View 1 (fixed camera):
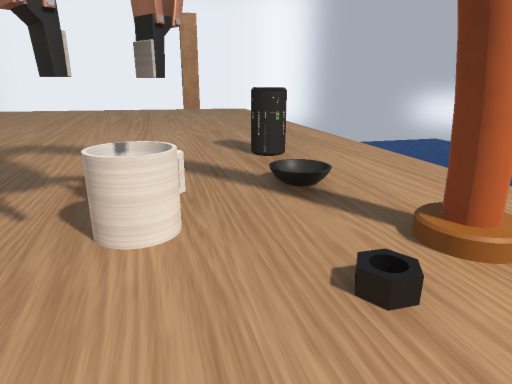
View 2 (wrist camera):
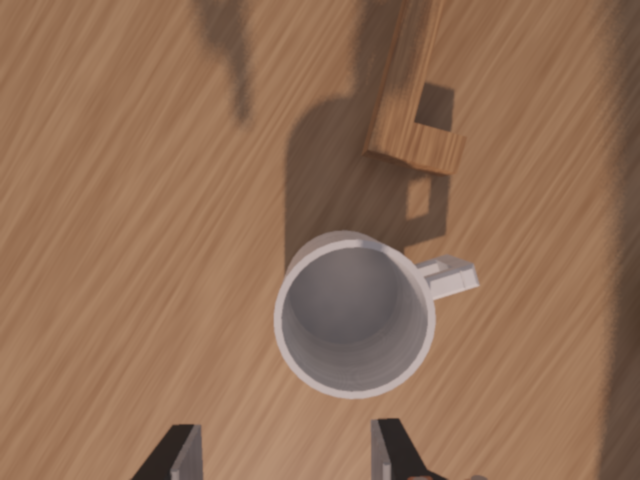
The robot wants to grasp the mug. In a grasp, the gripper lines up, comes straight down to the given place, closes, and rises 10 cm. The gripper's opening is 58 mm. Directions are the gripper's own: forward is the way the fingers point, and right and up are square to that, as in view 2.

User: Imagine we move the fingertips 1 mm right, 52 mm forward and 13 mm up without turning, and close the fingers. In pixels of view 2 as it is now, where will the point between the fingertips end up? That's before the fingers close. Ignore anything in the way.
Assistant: (294, 364)

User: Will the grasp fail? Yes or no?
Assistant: Yes
